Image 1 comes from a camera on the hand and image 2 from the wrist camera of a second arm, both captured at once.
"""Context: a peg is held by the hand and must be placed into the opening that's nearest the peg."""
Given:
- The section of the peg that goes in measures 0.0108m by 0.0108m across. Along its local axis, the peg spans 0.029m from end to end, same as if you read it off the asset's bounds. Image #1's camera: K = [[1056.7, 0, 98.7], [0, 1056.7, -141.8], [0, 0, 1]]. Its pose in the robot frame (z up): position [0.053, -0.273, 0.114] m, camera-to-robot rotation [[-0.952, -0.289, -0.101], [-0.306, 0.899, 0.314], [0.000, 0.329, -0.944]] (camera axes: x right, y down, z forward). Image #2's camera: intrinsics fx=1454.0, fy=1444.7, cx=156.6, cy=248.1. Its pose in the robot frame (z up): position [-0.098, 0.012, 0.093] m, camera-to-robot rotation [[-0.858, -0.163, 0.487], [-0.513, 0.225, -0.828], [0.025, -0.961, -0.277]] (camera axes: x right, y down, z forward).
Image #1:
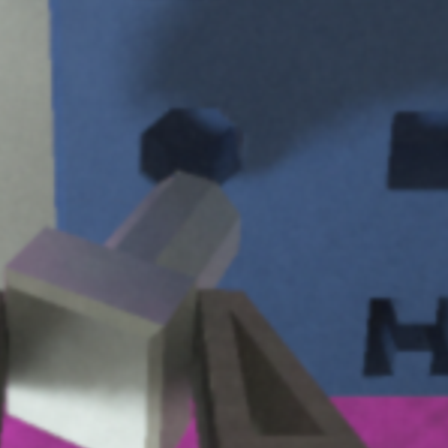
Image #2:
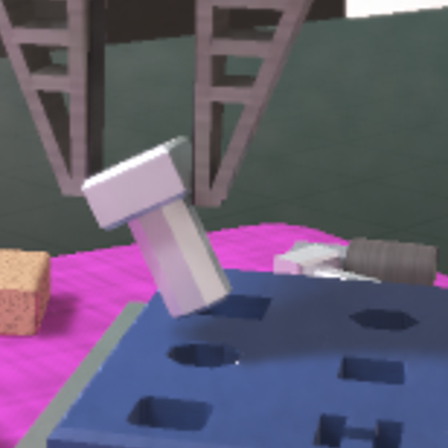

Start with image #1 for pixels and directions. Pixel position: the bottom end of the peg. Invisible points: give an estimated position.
[198, 214]

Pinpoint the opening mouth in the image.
[192, 153]

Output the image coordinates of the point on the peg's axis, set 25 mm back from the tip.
[95, 351]

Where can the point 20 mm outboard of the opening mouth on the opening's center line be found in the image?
[208, 266]

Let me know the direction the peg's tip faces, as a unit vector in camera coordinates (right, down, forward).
[0.47, -0.23, 0.85]

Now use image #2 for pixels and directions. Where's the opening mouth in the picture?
[204, 353]

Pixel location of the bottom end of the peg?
[203, 306]

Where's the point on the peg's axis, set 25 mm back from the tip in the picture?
[143, 178]

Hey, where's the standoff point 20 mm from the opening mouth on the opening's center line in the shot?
[207, 246]

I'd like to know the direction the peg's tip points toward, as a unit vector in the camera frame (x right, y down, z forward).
[0.42, 0.90, 0.08]

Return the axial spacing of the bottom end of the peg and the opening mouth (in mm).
9 mm

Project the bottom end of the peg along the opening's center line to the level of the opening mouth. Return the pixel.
[202, 357]

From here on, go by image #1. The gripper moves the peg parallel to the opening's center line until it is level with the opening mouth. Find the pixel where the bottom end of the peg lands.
[191, 165]

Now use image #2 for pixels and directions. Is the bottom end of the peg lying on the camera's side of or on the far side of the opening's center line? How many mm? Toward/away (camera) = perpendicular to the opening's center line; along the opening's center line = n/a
camera's side, 2 mm

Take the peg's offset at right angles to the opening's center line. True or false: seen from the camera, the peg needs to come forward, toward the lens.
False

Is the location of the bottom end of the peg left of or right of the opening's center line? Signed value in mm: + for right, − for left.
0

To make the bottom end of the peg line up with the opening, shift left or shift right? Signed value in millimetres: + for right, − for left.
0

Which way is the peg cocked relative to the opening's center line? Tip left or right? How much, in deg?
right, 26.8 deg

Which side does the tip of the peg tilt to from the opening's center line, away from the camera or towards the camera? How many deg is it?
towards, 9.6 deg

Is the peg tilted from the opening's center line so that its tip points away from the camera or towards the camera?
towards

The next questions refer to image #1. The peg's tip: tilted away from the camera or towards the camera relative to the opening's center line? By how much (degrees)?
away, 8.5 deg
